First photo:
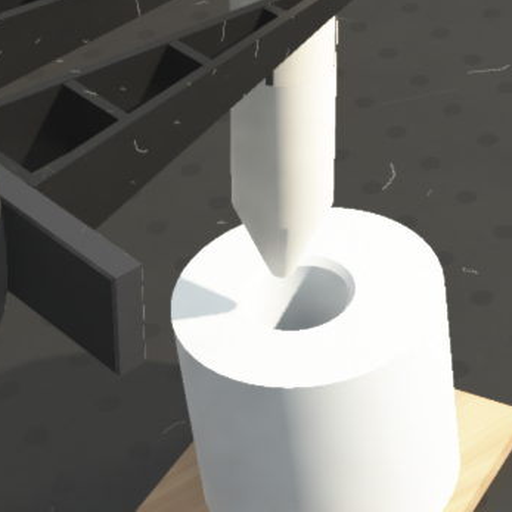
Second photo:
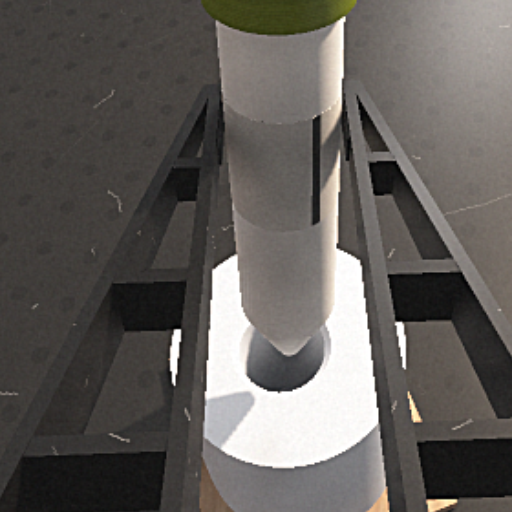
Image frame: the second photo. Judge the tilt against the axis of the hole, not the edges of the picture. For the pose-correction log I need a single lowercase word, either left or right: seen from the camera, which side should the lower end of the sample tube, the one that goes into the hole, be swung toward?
right

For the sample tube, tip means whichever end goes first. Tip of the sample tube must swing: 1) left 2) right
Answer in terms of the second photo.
2

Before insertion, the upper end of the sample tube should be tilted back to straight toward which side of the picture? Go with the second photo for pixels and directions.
Left

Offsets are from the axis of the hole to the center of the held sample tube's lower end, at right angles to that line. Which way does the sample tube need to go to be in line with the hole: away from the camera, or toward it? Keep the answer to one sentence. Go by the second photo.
It needs to go away from the camera.

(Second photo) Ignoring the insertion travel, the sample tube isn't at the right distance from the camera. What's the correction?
Move it farther from the camera.

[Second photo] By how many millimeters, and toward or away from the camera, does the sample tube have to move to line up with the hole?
7 mm away from the camera.

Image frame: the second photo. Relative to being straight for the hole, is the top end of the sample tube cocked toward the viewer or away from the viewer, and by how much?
Away from the viewer, 5°

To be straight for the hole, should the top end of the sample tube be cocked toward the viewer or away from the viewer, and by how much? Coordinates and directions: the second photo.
Toward the viewer, 5°

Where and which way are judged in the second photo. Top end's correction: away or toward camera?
toward

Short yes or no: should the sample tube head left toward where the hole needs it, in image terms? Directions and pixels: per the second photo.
Yes

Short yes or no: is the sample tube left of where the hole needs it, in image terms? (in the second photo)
No

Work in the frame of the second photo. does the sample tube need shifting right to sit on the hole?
no
